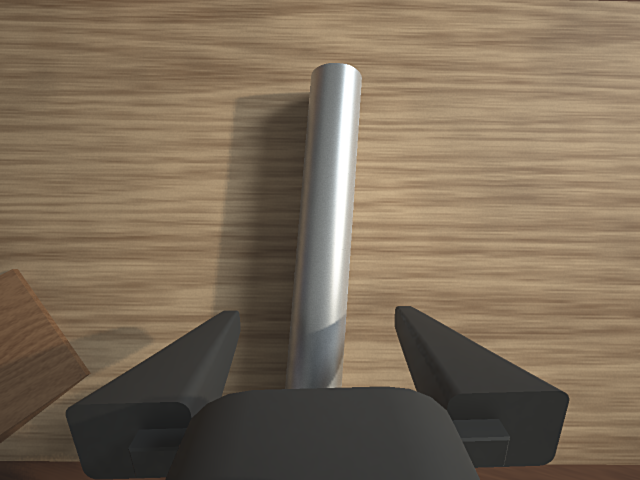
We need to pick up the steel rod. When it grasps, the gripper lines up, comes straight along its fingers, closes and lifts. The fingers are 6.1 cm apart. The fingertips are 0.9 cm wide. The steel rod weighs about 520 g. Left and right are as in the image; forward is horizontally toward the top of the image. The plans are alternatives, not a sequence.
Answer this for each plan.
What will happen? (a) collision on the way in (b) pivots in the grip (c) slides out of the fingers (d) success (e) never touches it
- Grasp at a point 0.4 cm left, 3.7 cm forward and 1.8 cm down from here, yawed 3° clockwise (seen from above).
d
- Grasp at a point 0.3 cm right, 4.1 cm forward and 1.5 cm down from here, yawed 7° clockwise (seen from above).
d
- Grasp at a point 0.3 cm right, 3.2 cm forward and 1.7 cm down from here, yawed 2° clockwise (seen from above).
d
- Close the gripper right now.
c
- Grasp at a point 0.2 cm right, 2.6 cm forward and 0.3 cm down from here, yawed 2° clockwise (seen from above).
c
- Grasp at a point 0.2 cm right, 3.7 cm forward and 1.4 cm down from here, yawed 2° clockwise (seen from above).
d
